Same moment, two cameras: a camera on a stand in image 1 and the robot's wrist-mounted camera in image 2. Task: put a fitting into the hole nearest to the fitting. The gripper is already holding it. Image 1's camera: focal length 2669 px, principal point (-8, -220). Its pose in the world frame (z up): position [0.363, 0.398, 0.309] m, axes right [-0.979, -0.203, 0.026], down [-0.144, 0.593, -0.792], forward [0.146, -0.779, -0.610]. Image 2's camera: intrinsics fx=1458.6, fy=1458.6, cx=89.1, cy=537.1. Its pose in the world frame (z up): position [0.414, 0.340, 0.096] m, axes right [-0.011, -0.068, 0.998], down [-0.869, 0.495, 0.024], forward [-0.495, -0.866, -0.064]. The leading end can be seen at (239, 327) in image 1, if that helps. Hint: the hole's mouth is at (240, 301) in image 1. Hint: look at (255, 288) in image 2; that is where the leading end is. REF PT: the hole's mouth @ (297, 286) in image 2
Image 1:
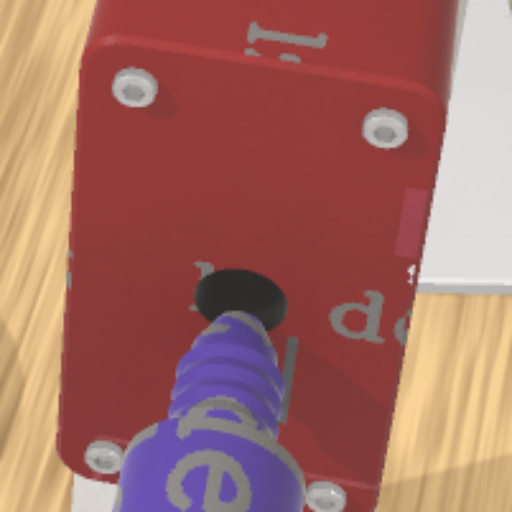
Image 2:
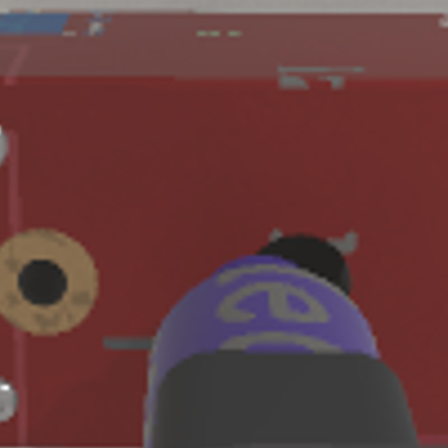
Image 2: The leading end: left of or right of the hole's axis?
Left
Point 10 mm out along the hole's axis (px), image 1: (227, 378)
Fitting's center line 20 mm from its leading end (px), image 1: (212, 486)
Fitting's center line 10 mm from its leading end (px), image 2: (258, 330)
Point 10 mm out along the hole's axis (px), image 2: (303, 328)
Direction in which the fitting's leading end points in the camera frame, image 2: [0.07, -0.49, 0.87]
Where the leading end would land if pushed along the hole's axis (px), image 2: (255, 287)
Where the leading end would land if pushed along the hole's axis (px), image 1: (239, 326)
